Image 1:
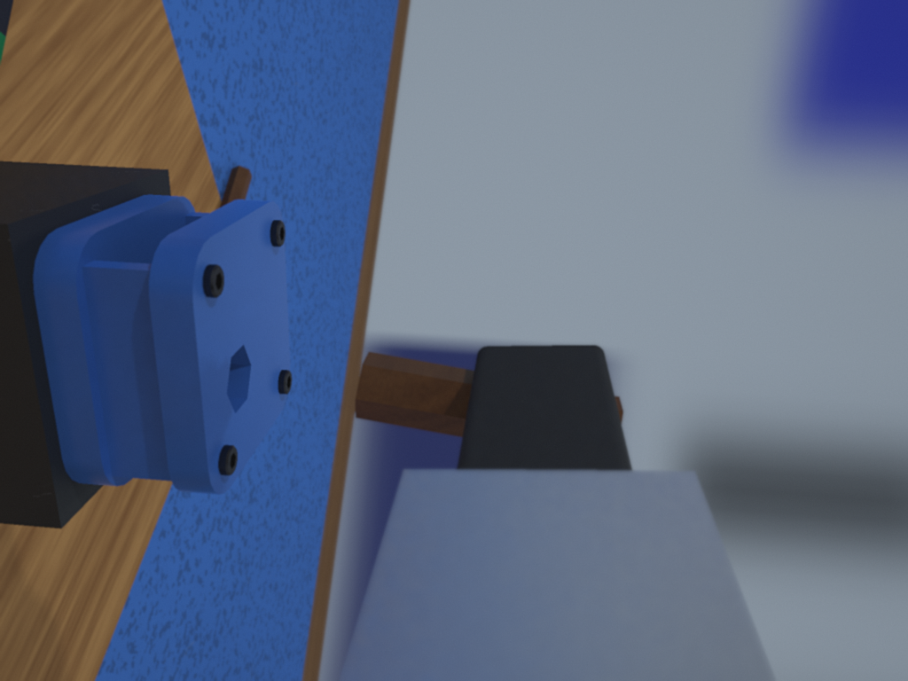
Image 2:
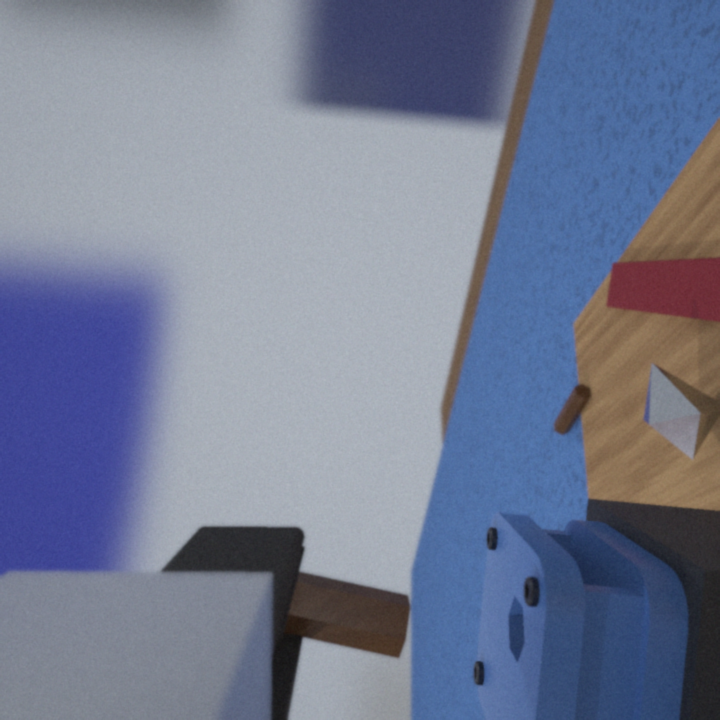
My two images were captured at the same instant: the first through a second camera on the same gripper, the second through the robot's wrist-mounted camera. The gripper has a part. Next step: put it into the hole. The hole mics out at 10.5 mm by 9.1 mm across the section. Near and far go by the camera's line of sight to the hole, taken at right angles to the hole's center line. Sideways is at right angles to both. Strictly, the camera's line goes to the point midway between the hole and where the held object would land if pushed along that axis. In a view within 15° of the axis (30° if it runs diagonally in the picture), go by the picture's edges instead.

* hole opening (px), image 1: [239, 378]
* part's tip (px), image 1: [362, 384]
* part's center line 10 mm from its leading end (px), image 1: [429, 396]
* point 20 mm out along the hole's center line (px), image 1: [371, 388]
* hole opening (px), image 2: [516, 628]
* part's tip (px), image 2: [403, 626]
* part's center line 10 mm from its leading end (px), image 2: [344, 613]
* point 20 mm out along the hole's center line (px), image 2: [396, 617]
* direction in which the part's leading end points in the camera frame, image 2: [0.98, 0.22, 0.01]
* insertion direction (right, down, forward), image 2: [1.00, 0.10, 0.01]
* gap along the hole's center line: 0.019 m
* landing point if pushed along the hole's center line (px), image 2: [516, 636]
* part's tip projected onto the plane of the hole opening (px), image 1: [237, 375]

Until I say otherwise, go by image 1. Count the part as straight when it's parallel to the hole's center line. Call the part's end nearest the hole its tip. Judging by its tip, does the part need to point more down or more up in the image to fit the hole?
down

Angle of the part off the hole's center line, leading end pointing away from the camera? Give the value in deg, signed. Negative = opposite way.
-3.3

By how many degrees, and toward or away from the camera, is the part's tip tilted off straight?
3.3 degrees, toward the camera.

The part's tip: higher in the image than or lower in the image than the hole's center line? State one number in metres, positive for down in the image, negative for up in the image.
0.000

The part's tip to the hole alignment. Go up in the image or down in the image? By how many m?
0.000 m

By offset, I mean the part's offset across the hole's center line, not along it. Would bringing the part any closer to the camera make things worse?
Yes

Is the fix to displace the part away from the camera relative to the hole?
Yes
